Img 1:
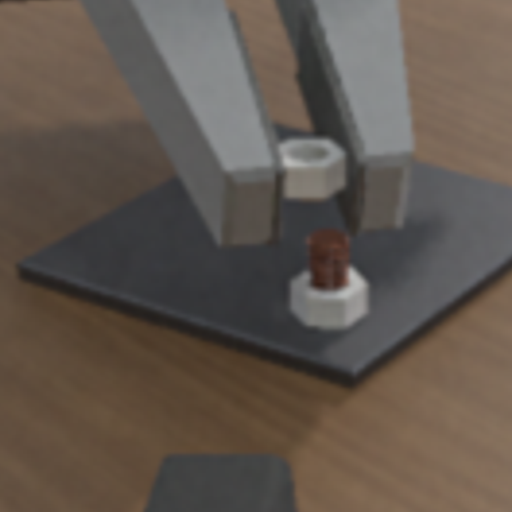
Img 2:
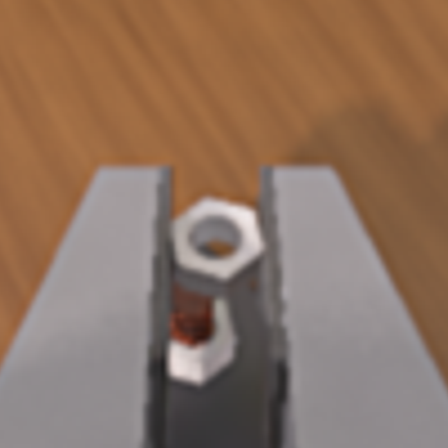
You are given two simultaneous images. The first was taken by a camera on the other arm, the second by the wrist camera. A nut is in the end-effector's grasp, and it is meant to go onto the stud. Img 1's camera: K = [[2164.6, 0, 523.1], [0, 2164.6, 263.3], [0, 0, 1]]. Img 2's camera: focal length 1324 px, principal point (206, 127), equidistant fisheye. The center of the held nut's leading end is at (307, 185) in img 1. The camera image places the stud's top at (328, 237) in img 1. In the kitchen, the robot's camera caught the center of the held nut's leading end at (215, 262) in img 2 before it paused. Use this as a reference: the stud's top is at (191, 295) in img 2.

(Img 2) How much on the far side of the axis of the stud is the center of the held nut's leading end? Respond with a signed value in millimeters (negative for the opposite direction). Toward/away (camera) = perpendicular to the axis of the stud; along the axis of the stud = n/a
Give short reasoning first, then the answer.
Img 2: lower end at (215, 262), stud at (191, 295)
Img 1: lower end at (307, 185), stud at (328, 237)
Let g be the gap along the axis, d the offset away from img 2's camera, and s the offset to the right in img 2
s ≈ 2.9 mm
In img 2 it looks 3.8 mm out along the axis: 0.54 g + 0.84 d - 0.01 s = 3.8
In img 1 it looks 7.4 mm out along the axis: 0.9 g - 0.43 d - 0.11 s = 7.4
Solving: g = 8.2 mm, d = -0.7 mm
Answer: -0.7

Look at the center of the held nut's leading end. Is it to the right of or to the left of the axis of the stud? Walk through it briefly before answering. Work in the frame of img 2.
Lower end at (215, 262), stud at (191, 295)
Gap along the axis ≈ 8.3 mm
Pushed straight on, it lands at (215, 300)
Its miss has a component of 23.7 px to the right
Scale that way ≈ 8.24 px/mm
Offset = 23.7 / 8.24 = 2.9 mm
Answer: right

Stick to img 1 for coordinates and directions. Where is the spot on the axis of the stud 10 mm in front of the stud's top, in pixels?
(328, 174)

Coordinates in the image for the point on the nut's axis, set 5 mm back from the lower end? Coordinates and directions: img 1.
(307, 153)

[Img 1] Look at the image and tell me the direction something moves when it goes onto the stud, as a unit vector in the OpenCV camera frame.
[-0.03, 0.89, 0.45]

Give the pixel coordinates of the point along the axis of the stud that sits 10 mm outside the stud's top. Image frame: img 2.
(191, 249)

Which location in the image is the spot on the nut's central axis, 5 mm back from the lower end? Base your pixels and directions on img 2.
(216, 237)

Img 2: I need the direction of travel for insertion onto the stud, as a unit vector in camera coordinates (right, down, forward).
[0.00, 0.64, 0.77]

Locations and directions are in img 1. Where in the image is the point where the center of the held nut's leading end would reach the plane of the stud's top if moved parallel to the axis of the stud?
(308, 237)
